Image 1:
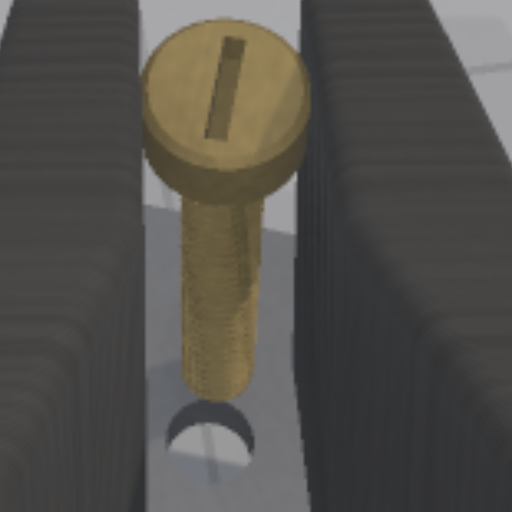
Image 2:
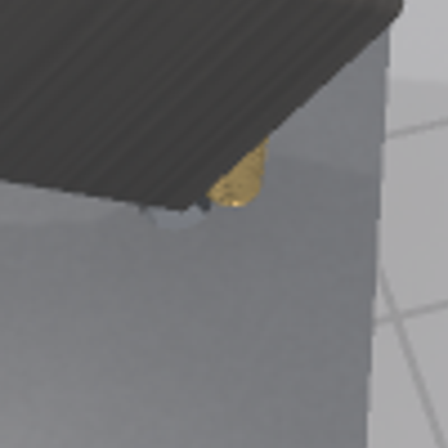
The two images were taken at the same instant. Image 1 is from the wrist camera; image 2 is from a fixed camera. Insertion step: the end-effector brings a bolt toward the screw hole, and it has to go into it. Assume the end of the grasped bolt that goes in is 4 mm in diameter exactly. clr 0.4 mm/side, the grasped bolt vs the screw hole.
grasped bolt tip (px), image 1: [217, 370]
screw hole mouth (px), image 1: [209, 441]
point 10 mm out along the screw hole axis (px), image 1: [214, 377]
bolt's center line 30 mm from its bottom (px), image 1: [225, 98]
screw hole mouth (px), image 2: [174, 196]
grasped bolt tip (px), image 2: [230, 182]
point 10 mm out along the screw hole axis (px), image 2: [177, 105]
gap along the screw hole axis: 2 mm
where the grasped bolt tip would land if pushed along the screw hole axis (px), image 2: [230, 196]
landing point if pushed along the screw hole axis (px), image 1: [216, 380]

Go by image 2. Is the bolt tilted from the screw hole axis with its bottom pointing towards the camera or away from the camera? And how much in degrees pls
Can't tell exactly from this view: probably between 6° towards and 24° away. I'd look again from closer, or from another side.

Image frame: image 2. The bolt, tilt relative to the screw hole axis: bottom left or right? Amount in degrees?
Can't tell exactly from this view: somewhere between 18° left and 12° right. I'd look again from closer, or from another side.
